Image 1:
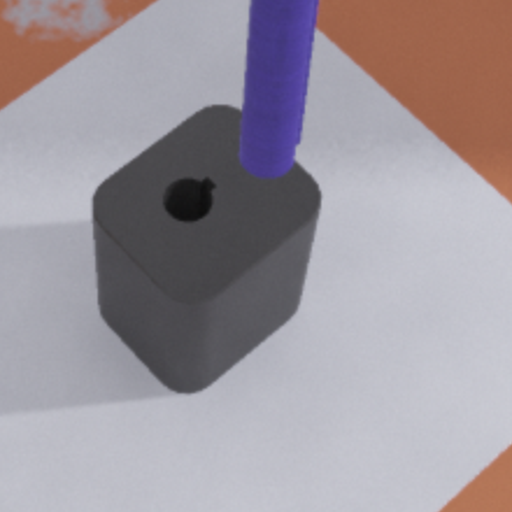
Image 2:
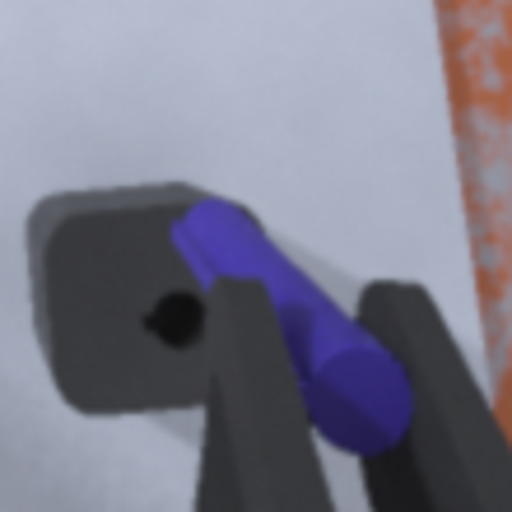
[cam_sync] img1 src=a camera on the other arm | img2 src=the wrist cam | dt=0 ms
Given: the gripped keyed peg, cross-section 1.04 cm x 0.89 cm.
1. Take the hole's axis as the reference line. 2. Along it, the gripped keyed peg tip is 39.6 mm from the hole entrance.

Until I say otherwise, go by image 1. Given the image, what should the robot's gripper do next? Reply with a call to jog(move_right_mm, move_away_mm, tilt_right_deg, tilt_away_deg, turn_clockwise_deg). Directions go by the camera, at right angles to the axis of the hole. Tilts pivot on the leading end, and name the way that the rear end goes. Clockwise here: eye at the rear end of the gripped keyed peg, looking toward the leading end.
jog(-12.9, 12.3, 1, -5, -6)
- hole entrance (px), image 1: (187, 199)
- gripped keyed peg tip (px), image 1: (266, 156)
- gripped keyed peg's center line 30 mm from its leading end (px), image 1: (278, 35)
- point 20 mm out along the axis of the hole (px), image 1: (190, 145)
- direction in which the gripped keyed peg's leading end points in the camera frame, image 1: [-0.01, 0.56, 0.83]
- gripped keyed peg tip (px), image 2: (215, 231)
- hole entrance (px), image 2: (180, 320)
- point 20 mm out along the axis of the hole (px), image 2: (203, 341)
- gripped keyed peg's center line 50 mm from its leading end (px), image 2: (290, 319)
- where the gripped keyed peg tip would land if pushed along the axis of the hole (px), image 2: (168, 207)
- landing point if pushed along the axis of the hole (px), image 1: (251, 264)
